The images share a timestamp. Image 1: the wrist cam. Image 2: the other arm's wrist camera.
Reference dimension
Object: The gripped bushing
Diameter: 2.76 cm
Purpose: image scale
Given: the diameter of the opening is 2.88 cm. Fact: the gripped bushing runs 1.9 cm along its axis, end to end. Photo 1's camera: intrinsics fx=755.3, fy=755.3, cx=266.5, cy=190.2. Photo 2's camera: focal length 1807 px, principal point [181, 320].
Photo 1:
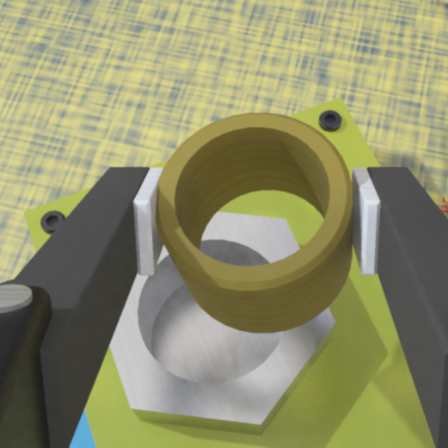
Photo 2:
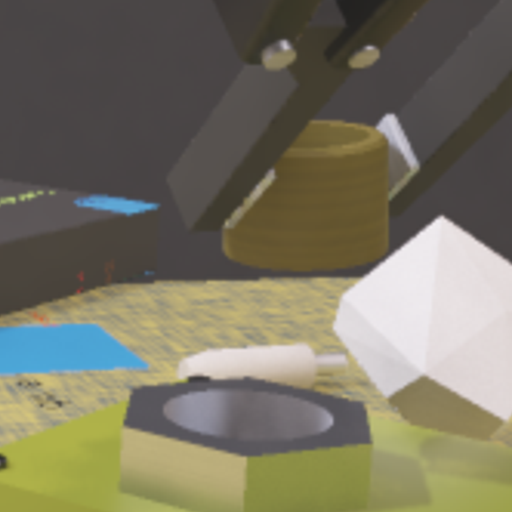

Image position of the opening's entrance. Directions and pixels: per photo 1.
[212, 308]
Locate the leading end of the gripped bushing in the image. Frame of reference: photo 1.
[265, 249]
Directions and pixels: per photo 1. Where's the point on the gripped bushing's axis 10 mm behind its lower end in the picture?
[259, 222]
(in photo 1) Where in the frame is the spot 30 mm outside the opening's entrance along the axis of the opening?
[200, 245]
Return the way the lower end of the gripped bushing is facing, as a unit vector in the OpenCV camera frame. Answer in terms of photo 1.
[0.10, 0.46, 0.88]
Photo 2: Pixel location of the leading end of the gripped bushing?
[305, 249]
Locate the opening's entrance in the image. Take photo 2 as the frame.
[247, 413]
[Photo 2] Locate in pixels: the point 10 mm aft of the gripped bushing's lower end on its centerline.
[305, 191]
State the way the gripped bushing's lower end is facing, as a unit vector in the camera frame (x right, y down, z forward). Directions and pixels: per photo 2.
[0.03, 0.96, 0.29]
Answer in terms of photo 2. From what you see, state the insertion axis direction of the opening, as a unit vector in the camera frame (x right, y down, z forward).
[-0.06, 0.97, 0.24]
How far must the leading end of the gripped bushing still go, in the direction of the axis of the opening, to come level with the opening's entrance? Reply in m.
0.0277 m
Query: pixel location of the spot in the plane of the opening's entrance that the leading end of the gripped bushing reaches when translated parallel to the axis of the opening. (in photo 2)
[294, 406]
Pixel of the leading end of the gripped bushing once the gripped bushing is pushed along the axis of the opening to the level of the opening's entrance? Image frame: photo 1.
[265, 306]
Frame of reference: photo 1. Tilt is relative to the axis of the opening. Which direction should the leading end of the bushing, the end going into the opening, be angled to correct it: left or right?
left
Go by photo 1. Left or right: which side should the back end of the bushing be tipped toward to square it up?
Right
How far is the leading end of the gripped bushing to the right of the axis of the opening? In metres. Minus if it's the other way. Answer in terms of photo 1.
0.0102
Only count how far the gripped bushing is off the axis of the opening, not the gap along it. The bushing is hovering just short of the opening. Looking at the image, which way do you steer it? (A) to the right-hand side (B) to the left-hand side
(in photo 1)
B
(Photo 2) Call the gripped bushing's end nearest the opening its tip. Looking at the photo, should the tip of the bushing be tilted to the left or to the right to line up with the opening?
To the left.
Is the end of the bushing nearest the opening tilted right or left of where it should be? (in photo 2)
right
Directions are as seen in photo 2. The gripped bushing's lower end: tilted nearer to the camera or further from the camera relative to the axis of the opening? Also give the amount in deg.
3° further
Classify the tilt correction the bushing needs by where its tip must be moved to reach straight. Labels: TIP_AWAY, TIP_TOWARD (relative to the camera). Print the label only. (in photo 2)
TIP_TOWARD
